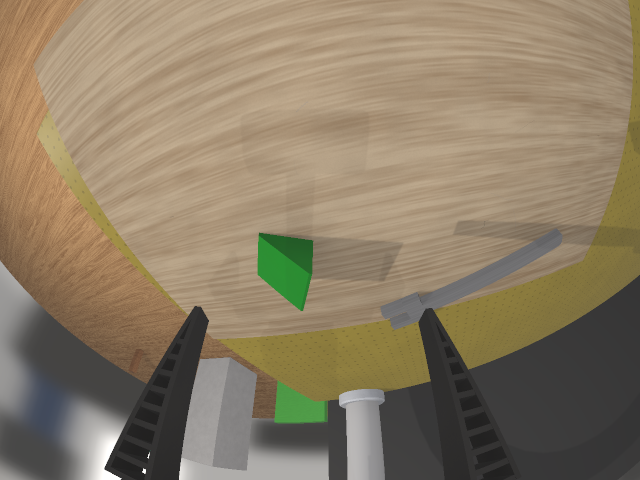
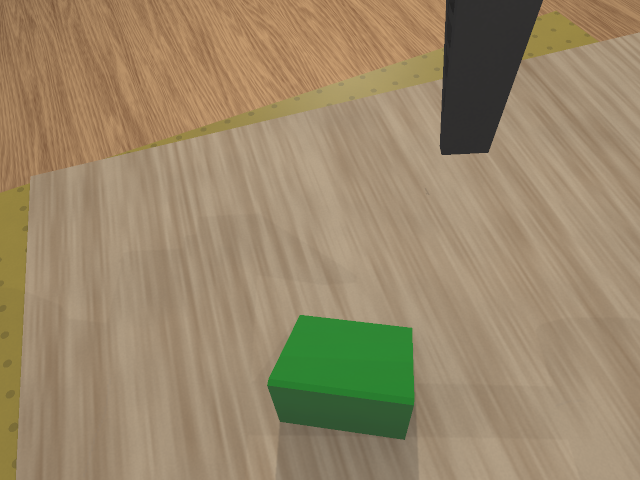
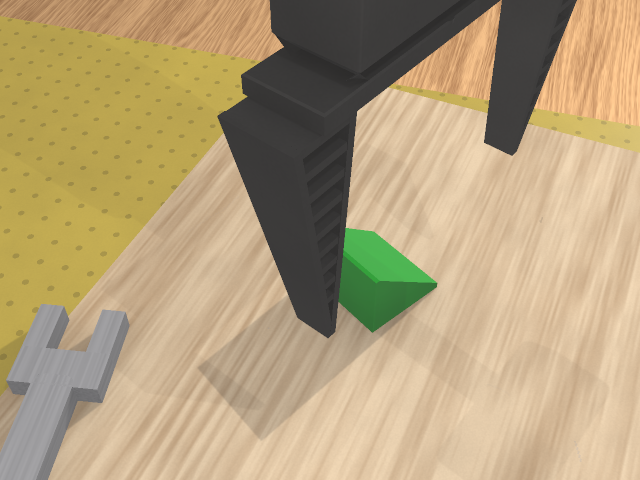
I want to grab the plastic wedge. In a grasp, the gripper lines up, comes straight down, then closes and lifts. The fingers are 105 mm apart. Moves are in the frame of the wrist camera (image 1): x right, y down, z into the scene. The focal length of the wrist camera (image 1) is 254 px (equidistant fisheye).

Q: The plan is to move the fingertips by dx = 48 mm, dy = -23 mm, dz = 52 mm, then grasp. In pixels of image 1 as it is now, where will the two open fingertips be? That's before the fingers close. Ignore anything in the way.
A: [307, 260] and [455, 259]

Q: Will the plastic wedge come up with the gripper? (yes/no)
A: no

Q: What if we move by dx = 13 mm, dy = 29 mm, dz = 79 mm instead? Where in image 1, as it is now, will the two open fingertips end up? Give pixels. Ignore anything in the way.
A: [266, 322] and [397, 321]

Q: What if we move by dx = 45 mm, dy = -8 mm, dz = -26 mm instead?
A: [289, 319] and [527, 302]

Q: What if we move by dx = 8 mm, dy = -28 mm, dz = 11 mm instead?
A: [224, 256] and [430, 256]

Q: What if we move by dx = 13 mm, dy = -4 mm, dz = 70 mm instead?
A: [261, 283] and [402, 283]

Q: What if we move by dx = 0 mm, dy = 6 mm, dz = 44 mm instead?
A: [234, 304] and [395, 305]

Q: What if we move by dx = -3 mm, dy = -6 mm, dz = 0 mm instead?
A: [199, 302] and [417, 304]

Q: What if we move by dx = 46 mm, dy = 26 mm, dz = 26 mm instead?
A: [302, 347] and [466, 336]

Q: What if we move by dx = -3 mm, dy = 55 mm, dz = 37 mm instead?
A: [233, 374] and [388, 377]
